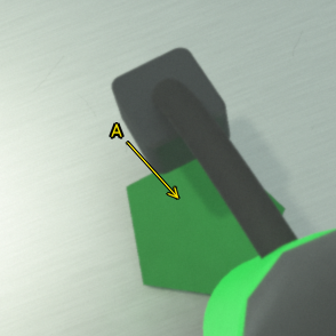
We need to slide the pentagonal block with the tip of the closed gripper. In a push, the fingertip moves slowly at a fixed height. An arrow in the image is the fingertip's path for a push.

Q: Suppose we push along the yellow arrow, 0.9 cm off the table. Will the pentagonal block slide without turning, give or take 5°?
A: Yes.
